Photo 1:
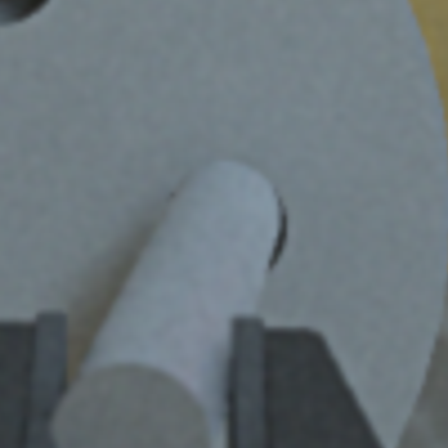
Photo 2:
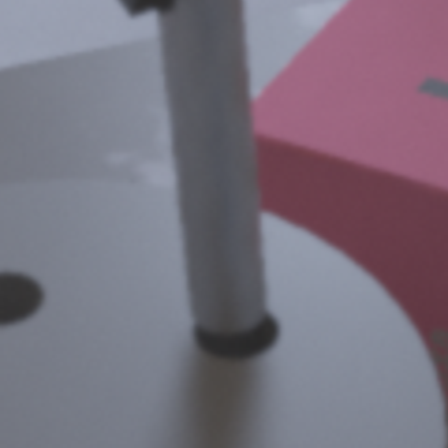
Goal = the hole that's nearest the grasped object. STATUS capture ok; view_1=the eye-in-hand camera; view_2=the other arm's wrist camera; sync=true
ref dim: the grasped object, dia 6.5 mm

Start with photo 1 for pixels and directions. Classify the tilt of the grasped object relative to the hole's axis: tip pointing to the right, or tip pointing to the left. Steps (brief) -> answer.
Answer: Tip at (224, 215)
30 mm back along its center line: (168, 352)
If it were straight, that would be at (209, 354)
The difference has a component of 41.2 px to the left
At about 21.76 px/mm, that's 41.2 / 21.76 = 1.9 mm
Its tail end leans asin(1.9 / 30) = 4° that way, so its tip points to the right
Answer: Right

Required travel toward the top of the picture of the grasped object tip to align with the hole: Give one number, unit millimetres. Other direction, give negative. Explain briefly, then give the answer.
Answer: Tip at (224, 215), hole at (224, 227)
Gap along the axis ≈ 1.8 mm
Pushed straight in, it lands at (225, 209)
Its miss has a component of 18.0 px toward the top of the picture
Scale that way ≈ 16.65 px/mm
Offset = 18.0 / 16.65 = 1.1 mm
Answer: -1.1

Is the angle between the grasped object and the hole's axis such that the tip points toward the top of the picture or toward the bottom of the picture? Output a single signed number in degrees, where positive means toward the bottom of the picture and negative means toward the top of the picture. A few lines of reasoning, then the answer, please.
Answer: Tip at (224, 215)
30 mm back along its center line: (168, 352)
If it were straight, that would be at (209, 354)
The difference has a component of 1.1 px toward the top of the picture
At about 21.57 px/mm, that's 1.1 / 21.57 = 0.1 mm
Its tail end leans asin(0.1 / 30) = 0° that way
Answer: 0
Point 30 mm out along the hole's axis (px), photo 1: (210, 366)
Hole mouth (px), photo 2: (236, 330)
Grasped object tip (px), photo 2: (228, 306)
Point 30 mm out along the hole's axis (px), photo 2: (229, 26)
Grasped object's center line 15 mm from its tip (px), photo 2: (215, 166)
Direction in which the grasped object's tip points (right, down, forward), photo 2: [0.10, 0.78, 0.61]
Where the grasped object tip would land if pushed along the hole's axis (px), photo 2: (229, 323)
